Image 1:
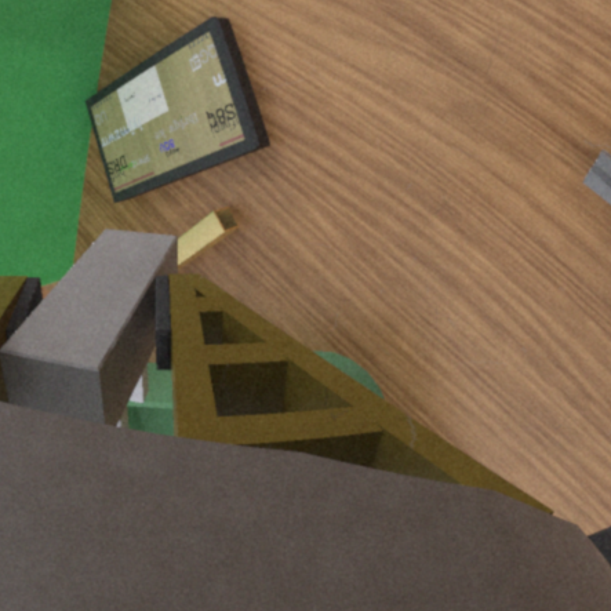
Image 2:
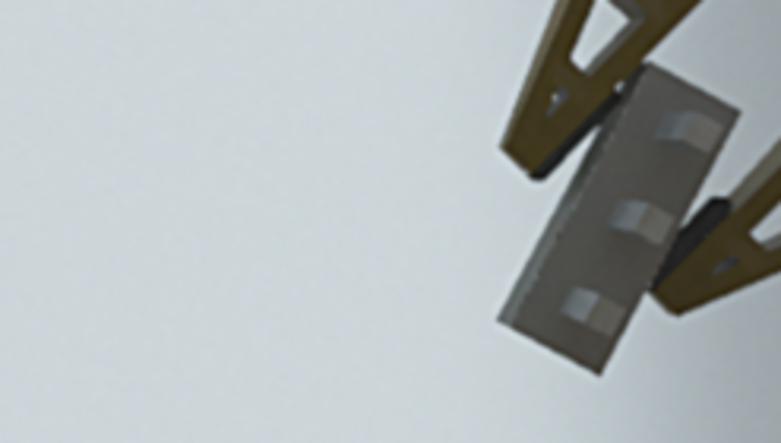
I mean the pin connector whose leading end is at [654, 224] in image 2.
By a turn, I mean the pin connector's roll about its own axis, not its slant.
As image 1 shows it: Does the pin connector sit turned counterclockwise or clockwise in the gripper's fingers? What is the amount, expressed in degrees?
16° clockwise
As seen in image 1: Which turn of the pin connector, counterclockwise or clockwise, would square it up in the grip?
Counterclockwise
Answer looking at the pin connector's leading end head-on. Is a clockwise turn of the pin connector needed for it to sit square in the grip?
Yes
